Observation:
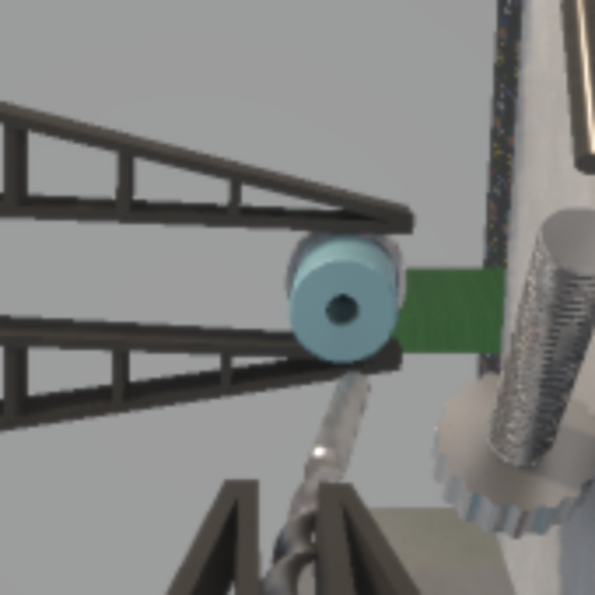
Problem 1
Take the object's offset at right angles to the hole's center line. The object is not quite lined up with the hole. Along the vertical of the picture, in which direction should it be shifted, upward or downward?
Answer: Upward

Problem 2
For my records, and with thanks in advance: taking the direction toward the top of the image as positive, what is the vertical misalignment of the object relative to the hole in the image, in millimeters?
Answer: -3.5 mm

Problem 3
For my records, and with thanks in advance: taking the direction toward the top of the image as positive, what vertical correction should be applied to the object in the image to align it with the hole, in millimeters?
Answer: +3.5 mm

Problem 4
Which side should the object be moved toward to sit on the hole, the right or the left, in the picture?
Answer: left

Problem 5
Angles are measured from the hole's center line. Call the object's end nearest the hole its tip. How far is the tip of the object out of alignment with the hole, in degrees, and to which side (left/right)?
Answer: 5 degrees, right

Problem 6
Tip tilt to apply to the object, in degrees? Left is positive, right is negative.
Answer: +5°

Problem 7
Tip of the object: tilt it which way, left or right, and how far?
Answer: 5° to the left
